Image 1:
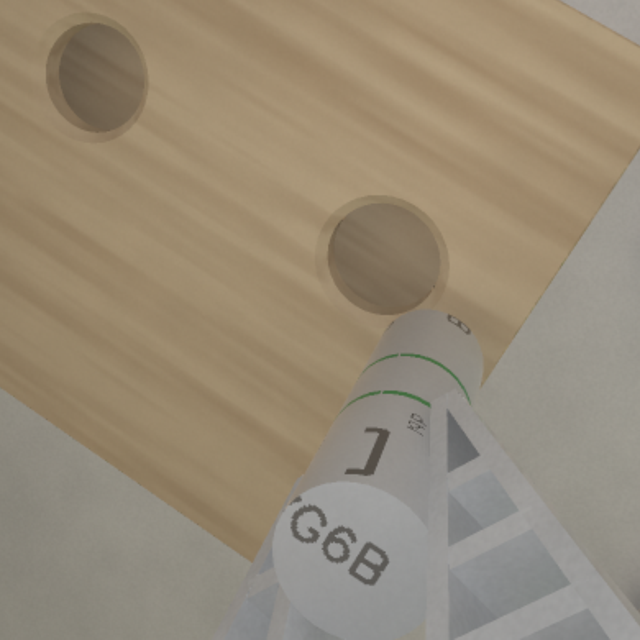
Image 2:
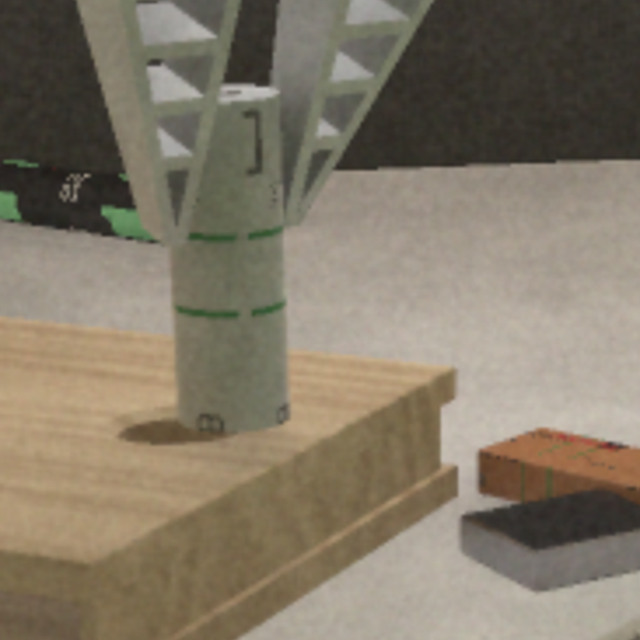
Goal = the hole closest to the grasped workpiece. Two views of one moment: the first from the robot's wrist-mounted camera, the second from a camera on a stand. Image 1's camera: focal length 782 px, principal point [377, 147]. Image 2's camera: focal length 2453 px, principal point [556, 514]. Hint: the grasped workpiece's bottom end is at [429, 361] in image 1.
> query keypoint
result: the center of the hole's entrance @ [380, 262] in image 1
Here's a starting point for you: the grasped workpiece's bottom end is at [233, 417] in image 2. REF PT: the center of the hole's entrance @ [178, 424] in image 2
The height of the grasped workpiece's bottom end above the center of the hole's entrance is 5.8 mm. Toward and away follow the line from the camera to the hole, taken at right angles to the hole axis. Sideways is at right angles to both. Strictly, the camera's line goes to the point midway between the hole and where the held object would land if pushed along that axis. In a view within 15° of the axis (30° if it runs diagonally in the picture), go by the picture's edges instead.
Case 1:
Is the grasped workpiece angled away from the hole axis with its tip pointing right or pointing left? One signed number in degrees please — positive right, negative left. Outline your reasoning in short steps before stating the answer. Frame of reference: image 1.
Tip at [429, 361]
50 mm back along its center line: [369, 522]
If it were straight, that would be at [369, 522]
The difference has a component of 0.0 px left
At about 8.23 px/mm, that's 0.0 / 8.23 = 0.0 mm
Its back end leans asin(0.0 / 50) = 0° that way
Answer: 0
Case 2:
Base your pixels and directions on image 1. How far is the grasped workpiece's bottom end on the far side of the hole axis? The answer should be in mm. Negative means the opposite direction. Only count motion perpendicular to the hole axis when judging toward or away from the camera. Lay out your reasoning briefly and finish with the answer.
Image 1: tip at [429, 361], hole at [380, 262]
Image 2: tip at [233, 417], hole at [178, 424]
Let g be the gap along the axis, d the offset away from image 1's camera, and s the offset to the right in image 1
s ≈ 16.7 mm
In image 1 it looks 9.0 mm out along the axis: 0.35 g + 0.93 d - 0.15 s = 9.0
In image 2 it looks 0.9 mm out along the axis: 0.96 g - 0.24 d - 0.13 s = 0.9
Solving: g = 5.8 mm, d = 10.2 mm
Answer: 10.2
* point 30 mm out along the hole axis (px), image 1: [340, 316]
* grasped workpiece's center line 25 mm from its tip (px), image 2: [228, 280]
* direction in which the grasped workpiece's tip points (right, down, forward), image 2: [0.00, 0.95, 0.31]
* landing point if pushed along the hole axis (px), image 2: [235, 448]
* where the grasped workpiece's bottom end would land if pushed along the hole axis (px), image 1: [434, 349]
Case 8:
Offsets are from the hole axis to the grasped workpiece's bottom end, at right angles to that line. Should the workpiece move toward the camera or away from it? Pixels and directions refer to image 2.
away
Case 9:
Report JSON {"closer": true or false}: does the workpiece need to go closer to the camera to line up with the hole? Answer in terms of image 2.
{"closer": false}
